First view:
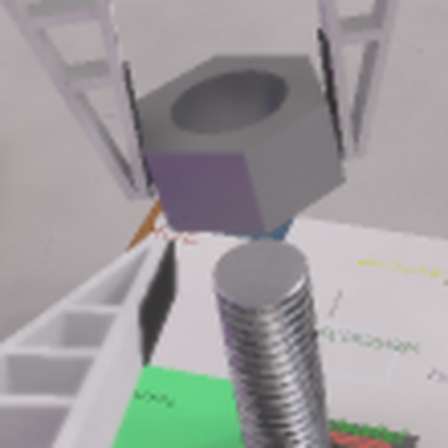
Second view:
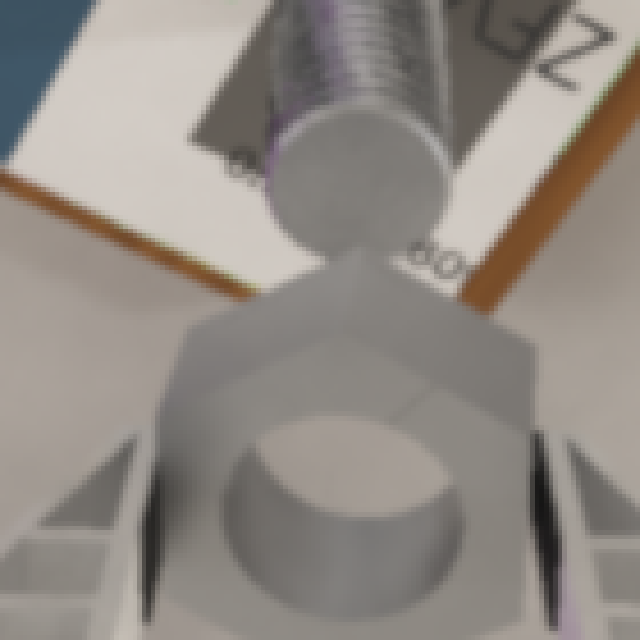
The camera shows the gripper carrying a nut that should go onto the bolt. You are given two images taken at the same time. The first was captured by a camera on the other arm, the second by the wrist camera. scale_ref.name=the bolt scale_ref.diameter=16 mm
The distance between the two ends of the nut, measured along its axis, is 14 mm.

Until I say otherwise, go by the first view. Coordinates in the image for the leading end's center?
[251, 180]
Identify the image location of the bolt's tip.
[260, 269]
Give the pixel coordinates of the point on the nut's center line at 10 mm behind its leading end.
[235, 122]
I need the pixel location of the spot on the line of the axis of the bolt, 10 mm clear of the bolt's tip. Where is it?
[253, 223]
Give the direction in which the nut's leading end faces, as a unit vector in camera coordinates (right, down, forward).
[0.16, 0.81, 0.57]
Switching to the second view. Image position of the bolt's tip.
[358, 189]
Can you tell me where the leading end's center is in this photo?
[361, 422]
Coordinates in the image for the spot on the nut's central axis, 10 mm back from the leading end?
[347, 493]
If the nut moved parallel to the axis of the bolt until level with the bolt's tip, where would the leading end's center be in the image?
[362, 250]
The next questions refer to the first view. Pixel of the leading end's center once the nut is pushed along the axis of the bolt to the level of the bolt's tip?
[269, 294]
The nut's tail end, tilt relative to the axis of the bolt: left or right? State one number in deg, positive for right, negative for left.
-6
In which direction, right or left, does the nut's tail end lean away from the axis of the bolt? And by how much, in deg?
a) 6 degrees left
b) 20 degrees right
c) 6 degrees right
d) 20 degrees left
a
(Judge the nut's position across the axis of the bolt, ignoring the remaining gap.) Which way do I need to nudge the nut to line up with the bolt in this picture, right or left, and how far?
Left, 0.8 mm
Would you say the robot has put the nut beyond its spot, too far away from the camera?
No
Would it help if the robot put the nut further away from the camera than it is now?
Yes
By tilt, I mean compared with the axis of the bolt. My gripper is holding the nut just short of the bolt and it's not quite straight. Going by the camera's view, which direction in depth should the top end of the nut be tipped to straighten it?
Toward the camera
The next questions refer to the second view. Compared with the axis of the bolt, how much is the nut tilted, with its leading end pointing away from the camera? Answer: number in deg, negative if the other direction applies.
+8
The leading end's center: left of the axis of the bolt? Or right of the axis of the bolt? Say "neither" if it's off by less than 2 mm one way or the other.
neither
